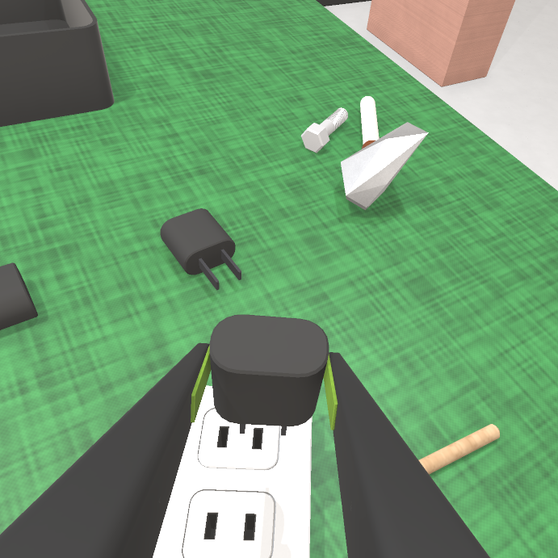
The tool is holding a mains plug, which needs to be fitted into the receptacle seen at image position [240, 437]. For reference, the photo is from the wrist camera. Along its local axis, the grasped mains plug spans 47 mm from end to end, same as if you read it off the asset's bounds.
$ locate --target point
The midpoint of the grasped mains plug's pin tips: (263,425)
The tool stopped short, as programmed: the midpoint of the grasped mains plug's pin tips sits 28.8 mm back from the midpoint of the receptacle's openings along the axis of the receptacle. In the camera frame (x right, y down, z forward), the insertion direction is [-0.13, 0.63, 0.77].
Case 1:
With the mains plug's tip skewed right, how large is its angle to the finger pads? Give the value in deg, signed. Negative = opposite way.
0
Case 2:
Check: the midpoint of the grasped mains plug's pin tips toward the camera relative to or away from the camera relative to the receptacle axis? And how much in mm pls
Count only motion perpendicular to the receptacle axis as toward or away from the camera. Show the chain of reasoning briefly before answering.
Tip at (263,425), receptacle at (240,437)
Gap along the axis ≈ 28.8 mm
Pushed straight in, it lands at (261,460)
Its miss has a component of 23.1 px toward the camera
Scale that way ≈ 2.64 px/mm
Offset = 23.1 / 2.64 = 8.8 mm
Answer: Toward, 8.8 mm
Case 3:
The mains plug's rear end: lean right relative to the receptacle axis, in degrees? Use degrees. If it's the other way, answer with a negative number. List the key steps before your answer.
Tip at (263,425)
30 mm back along its center line: (267,377)
If it were straight, that would be at (266,378)
The difference has a component of 0.8 px right
At about 3.71 px/mm, that's 0.8 / 3.71 = 0.2 mm
Its rear end leans asin(0.2 / 30) = 0° that way
Answer: 0
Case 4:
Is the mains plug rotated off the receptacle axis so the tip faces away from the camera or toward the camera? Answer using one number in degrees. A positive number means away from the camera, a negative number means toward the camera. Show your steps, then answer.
If it were straight, the mains plug would be seen about 25° from end-on
It's seen about 25° from end-on
Its rear end leans 25 - 25 = 0°
Answer: 0
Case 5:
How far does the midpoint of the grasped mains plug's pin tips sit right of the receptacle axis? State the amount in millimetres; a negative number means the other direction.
7.7
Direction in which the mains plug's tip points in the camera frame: [-0.13, 0.63, 0.76]
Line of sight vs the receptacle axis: 24°
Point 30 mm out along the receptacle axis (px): (239,399)
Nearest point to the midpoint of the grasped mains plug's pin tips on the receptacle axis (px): (239,401)
